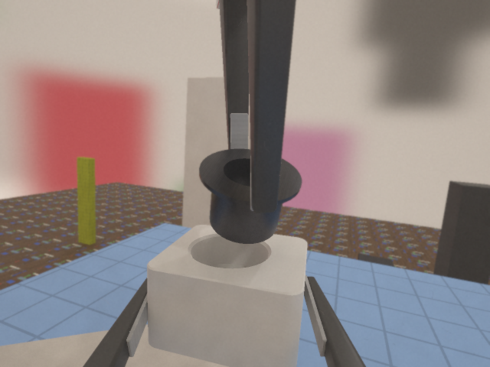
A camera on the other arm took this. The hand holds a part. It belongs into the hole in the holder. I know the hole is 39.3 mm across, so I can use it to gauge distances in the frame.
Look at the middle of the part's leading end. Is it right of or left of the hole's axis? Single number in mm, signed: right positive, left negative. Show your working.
Leading end at x=243, y=219, hole at x=230, y=248
Gap along the axis ≈ 15.1 mm
Pushed straight in, it lands at x=242, y=247
Its miss has a component of 12.1 px right
Scale that way ≈ 1.96 px/mm
Offset = 12.1 / 1.96 = 6.2 mm
So: 6.2

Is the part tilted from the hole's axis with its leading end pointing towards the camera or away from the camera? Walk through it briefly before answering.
If it were straight, the part would be seen about 72° from end-on
It's seen about 50° from end-on
Its rear end leans 72 - 50 = 22° towards the camera, so its leading end points away from the camera
So: Away

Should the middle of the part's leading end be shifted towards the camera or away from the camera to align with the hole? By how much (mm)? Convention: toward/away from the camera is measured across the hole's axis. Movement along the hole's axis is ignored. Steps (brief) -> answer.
Leading end at x=243, y=219, hole at x=230, y=248
Gap along the axis ≈ 15.1 mm
Pushed straight in, it lands at x=242, y=247
Its miss has a component of 1.2 px away from the camera
Scale that way ≈ 0.82 px/mm
Offset = 1.2 / 0.82 = 1.5 mm
So: 1.5 mm towards
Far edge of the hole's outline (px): x=231, y=233
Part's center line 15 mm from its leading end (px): x=247, y=195
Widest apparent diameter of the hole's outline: 78 px
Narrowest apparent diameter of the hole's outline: 33 px
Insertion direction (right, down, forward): [-0.05, 0.98, 0.19]
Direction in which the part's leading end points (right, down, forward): [-0.12, 0.84, 0.53]
